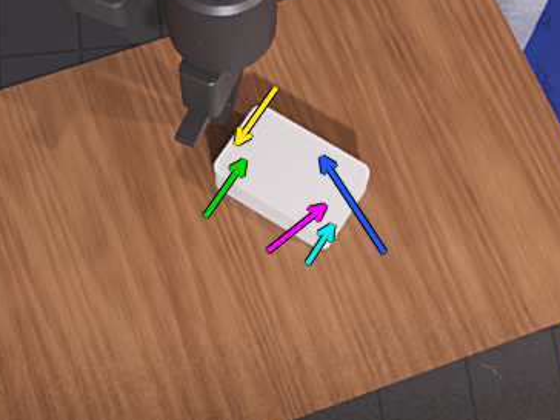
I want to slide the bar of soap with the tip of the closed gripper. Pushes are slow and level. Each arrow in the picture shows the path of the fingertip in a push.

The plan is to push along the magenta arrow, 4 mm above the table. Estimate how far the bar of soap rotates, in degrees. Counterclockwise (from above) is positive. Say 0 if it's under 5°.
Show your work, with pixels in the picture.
The push goes from (268, 250) to (323, 206).
In the picture, it goes mostly right.
The center of mass is at (290, 176). Projected to the push's height, it's at (290, 181).
The push's line passes below the center of mass.
Pushing right, below the center of mass, turns it counterclockwise.
Answer: 40
